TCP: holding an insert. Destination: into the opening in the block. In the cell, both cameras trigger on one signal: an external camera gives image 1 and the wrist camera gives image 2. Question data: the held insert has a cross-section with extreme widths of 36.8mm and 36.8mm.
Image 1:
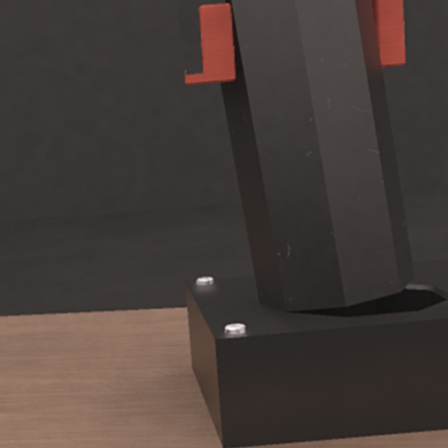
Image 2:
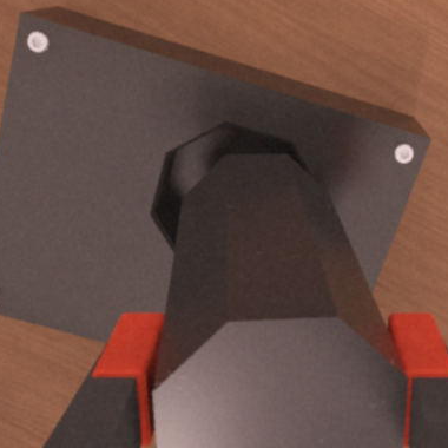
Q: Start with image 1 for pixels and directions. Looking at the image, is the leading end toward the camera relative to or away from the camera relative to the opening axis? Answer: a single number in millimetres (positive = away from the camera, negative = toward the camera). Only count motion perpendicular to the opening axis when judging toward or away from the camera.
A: 0.5
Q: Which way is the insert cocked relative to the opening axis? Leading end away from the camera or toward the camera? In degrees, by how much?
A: Away, 1°
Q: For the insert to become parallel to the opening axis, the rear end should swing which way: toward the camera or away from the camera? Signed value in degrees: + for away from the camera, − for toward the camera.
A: 1
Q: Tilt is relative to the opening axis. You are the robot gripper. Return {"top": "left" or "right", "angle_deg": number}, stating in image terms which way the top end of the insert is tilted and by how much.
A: {"top": "left", "angle_deg": 6}
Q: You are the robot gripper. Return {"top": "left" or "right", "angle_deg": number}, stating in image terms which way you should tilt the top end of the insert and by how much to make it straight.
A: {"top": "right", "angle_deg": 6}
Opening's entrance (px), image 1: (362, 298)
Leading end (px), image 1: (336, 290)
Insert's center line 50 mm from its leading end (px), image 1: (304, 99)
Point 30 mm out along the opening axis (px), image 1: (355, 182)
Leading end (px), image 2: (256, 223)
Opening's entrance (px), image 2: (236, 207)
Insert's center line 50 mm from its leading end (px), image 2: (270, 326)
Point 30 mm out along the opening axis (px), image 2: (225, 254)
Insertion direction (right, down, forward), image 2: [0.00, -0.31, 0.95]
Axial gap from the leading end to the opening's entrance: 2.2 mm
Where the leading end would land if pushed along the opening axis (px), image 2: (257, 220)
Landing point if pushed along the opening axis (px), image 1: (337, 299)
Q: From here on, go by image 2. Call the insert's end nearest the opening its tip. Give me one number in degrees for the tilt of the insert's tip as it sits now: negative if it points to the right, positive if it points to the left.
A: +6°
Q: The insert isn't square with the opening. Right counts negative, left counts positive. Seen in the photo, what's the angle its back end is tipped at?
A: -6°
